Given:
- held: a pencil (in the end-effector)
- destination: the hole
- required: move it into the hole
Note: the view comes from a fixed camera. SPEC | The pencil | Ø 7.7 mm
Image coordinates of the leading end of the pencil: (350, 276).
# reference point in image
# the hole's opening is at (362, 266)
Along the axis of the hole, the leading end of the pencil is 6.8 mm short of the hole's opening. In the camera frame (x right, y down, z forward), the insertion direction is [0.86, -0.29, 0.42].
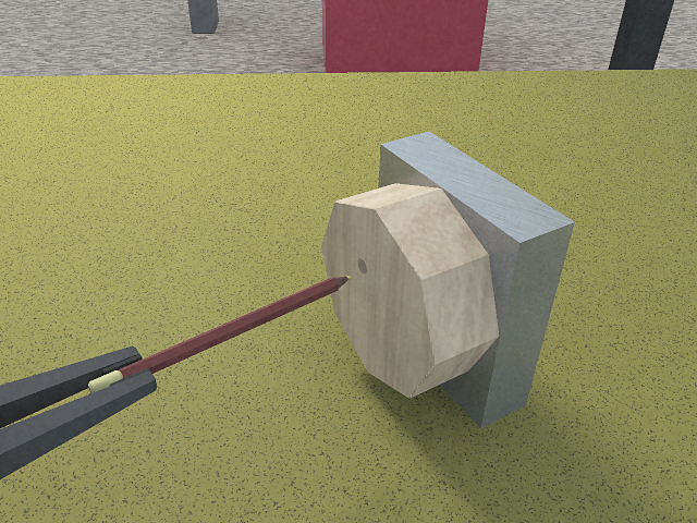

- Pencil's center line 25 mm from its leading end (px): (309, 294)
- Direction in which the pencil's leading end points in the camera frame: [0.81, -0.34, 0.48]
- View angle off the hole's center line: 64°
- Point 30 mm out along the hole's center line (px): (309, 284)
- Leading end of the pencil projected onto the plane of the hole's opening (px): (362, 272)
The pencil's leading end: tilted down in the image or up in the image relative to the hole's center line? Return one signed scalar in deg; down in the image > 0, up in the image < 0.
-4
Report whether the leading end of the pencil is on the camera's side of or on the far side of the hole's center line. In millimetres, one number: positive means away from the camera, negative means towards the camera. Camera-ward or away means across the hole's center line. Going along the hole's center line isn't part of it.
2.5
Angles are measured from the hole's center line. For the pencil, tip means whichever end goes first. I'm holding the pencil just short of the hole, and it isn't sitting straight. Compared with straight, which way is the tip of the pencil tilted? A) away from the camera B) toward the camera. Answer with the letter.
A
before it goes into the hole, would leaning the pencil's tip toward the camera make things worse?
no
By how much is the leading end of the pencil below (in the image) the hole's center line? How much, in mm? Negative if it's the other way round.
3.0
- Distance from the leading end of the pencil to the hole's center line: 4.0 mm
